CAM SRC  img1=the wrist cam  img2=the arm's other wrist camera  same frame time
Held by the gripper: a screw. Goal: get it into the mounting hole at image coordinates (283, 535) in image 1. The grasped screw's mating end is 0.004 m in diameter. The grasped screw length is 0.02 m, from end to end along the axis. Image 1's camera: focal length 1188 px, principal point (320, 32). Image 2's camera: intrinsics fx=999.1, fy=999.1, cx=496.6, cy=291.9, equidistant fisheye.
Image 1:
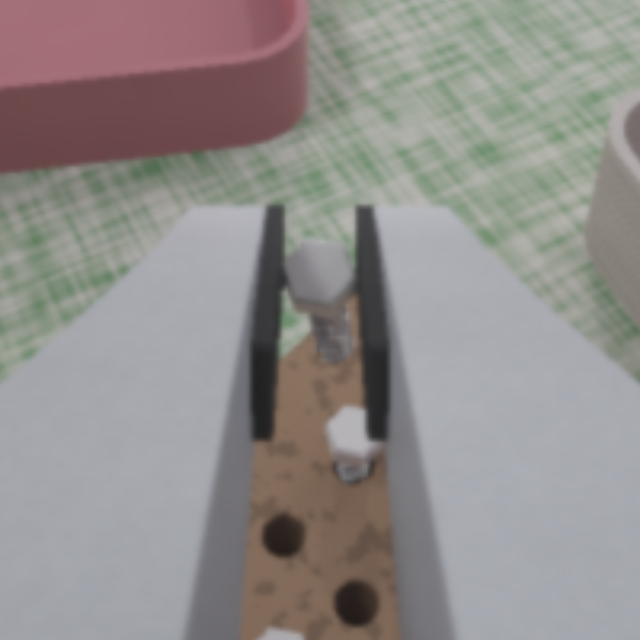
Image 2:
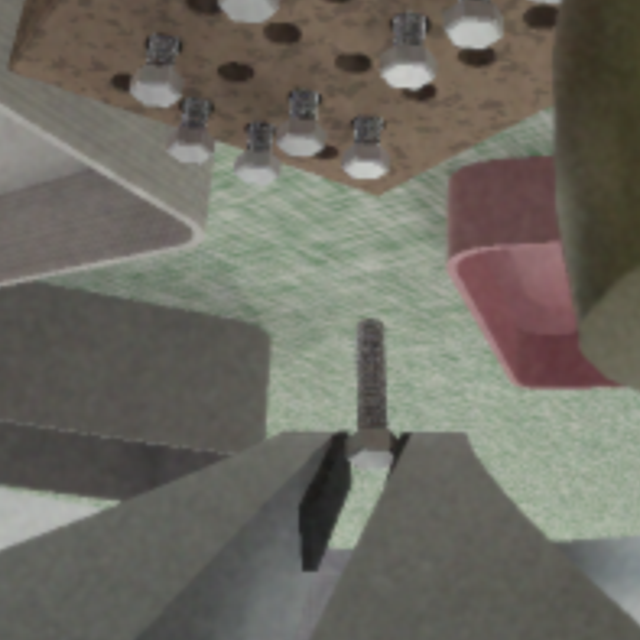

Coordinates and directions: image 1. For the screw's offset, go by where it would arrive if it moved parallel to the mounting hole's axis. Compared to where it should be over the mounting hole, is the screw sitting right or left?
right
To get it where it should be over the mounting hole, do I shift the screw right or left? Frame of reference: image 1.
left
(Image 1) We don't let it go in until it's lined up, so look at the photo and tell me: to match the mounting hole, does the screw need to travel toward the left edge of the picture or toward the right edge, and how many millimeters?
Toward the left edge, 5.9 mm
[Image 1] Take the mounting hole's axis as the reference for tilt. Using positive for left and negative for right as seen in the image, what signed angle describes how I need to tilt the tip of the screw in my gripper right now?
5.1°
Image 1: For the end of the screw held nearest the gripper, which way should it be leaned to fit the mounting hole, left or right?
right
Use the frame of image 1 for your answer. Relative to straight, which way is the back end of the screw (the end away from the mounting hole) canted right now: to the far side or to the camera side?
Camera side
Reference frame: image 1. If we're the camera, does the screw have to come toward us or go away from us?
toward us
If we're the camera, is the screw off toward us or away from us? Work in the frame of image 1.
away from us
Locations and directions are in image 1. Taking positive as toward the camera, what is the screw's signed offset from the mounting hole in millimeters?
-3.5 mm
